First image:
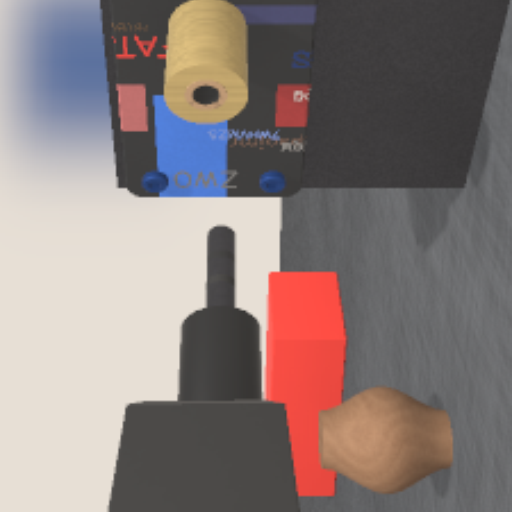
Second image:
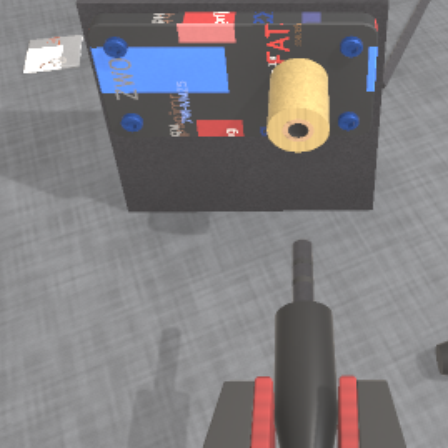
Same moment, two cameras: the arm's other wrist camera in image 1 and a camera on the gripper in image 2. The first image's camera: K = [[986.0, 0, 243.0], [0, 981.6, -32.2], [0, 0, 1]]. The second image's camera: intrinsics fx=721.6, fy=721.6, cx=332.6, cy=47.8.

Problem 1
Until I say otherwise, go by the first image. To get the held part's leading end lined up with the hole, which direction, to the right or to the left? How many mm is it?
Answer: left, 2.3 mm
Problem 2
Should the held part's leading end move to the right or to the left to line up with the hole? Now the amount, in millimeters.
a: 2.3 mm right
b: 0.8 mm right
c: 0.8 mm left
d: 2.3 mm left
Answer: d
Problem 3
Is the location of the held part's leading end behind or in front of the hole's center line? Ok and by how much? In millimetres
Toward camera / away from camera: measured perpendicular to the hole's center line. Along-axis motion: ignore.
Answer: in front, 1.0 mm
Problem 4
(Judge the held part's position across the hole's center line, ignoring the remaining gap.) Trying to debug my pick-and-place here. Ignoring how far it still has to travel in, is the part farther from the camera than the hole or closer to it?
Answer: Closer
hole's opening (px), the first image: (206, 95)
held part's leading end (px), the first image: (221, 231)
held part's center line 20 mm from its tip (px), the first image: (220, 377)
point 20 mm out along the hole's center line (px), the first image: (203, 204)
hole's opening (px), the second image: (298, 130)
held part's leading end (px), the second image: (302, 243)
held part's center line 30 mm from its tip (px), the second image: (306, 420)
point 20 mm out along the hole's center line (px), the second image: (296, 211)
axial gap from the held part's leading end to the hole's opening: 25.0 mm
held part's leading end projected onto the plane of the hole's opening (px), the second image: (303, 138)
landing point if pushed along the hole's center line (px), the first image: (222, 90)
